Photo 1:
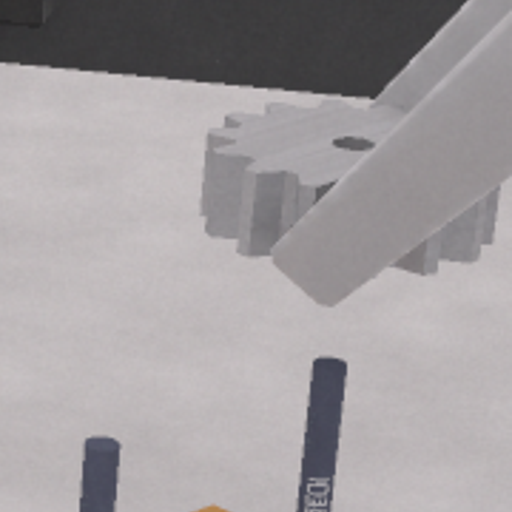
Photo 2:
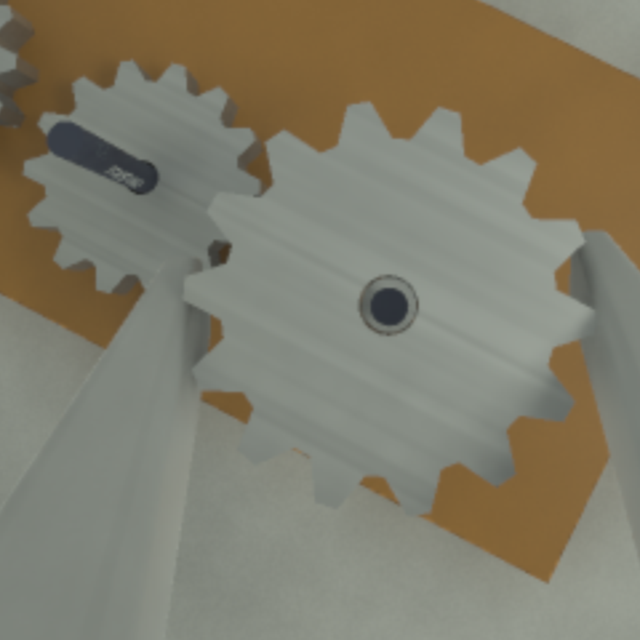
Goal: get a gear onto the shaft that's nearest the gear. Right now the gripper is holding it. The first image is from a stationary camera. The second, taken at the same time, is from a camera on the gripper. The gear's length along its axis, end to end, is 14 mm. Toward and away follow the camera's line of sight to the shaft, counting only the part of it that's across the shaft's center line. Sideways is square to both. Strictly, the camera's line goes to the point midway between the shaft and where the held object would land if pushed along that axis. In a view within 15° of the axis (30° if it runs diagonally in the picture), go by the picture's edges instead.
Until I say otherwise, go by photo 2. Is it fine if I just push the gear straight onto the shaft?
Yes. It's lined up and straight, so guide it straight on.
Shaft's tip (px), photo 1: (330, 363)
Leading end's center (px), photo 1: (344, 226)
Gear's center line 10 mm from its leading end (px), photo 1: (350, 168)
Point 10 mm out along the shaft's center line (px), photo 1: (336, 307)
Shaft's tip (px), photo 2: (389, 306)
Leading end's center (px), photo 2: (389, 305)
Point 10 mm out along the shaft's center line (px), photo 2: (389, 306)
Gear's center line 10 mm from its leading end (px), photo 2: (388, 305)
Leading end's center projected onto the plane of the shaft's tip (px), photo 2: (390, 304)
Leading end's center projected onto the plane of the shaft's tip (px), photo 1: (328, 363)

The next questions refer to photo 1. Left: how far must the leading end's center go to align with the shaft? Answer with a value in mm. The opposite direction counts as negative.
0
